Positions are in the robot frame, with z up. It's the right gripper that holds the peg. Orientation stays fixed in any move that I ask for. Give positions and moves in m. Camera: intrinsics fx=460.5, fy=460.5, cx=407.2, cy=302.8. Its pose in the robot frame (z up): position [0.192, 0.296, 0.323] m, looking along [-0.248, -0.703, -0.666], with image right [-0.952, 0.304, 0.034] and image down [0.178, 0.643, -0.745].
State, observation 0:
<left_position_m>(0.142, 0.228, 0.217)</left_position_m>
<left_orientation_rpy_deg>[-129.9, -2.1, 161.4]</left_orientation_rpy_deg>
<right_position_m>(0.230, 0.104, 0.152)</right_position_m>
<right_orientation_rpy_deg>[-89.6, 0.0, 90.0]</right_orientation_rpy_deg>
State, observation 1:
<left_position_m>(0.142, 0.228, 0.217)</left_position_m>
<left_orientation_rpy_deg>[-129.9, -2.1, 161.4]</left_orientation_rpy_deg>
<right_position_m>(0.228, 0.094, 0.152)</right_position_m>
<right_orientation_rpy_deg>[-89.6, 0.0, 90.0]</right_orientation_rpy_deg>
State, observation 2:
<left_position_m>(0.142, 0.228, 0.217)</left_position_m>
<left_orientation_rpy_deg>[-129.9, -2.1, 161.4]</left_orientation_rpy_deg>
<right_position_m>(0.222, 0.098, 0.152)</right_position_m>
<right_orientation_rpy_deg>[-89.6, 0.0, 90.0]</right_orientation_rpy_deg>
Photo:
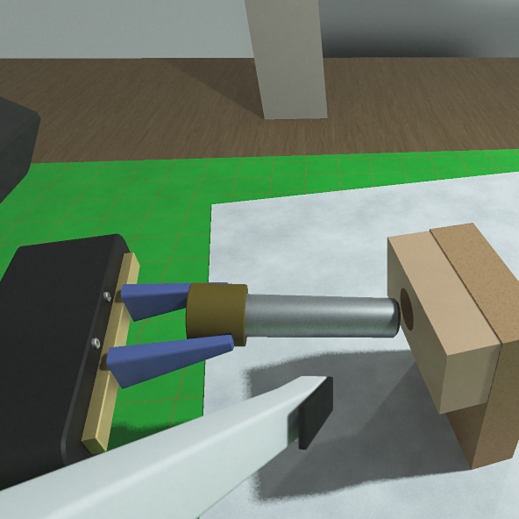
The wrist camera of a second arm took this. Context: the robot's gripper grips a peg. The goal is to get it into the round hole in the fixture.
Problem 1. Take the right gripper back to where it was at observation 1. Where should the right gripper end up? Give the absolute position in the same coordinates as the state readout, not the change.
(0.228, 0.094, 0.152)
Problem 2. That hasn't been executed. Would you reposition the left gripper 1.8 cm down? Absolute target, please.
(0.142, 0.228, 0.199)
